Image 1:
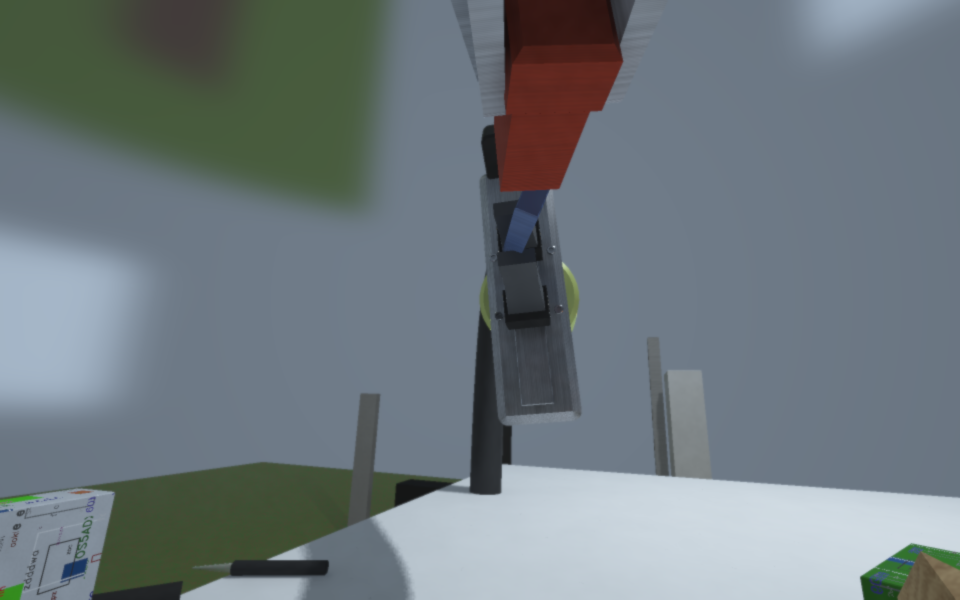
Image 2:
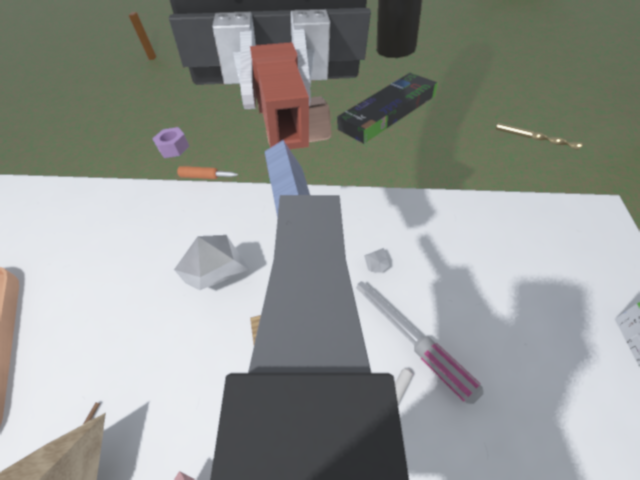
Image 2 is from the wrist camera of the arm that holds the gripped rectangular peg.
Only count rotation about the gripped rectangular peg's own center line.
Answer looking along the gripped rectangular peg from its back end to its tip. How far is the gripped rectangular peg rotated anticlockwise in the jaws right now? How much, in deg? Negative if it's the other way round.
27
